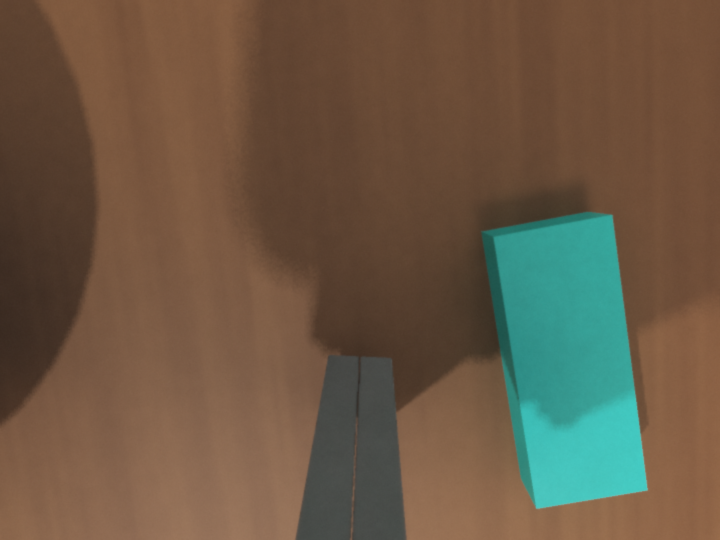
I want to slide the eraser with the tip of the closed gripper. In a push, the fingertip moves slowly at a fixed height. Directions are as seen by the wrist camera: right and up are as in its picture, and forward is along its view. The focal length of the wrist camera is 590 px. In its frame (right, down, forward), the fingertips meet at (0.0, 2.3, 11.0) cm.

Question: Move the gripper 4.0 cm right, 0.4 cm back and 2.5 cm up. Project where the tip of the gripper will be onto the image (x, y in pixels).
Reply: (579, 259)

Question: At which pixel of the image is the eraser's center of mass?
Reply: (562, 358)

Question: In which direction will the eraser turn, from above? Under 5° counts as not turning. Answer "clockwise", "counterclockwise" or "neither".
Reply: clockwise

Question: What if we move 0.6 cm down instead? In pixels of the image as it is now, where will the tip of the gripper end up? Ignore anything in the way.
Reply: (358, 429)
